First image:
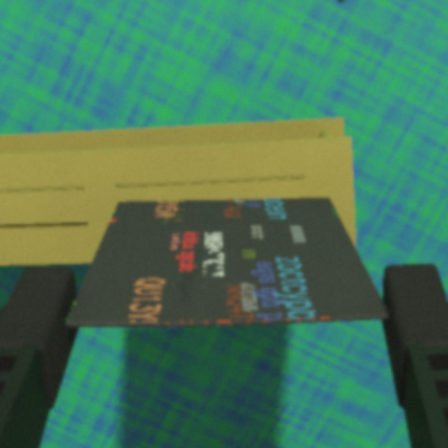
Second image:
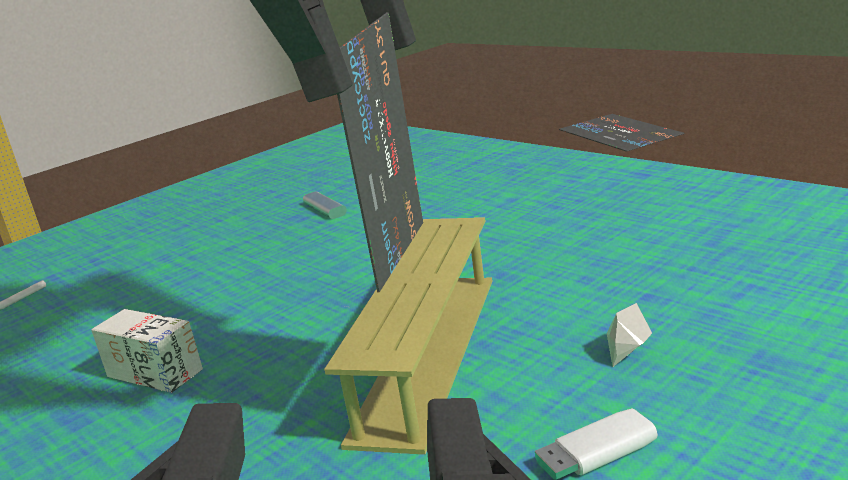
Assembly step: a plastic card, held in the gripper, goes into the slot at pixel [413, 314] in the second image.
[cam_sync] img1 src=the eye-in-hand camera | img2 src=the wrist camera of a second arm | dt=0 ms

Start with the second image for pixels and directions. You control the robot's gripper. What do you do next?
Tilt the plastic card's tail end 4 deg away from the camera, pivoting on its tip. Twist it 3 deg counterclockwise, as seen from its tail end. Move the plastic card 1 mm right and 6 mm away from the camera. Then slide it straight in.
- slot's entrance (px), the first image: [209, 181]
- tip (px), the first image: [223, 201]
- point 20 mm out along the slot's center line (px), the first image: [204, 198]
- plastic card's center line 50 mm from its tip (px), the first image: [225, 259]
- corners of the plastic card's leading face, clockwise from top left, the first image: [123, 201], [323, 196], [324, 200], [123, 204]
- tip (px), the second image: [402, 255]
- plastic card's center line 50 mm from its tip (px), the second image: [379, 132]
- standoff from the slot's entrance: 29 mm
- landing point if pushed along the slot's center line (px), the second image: [412, 321]
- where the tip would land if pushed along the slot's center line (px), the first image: [230, 175]
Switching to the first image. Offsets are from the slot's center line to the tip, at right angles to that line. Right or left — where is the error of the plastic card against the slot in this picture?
Right
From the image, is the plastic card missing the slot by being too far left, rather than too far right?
No
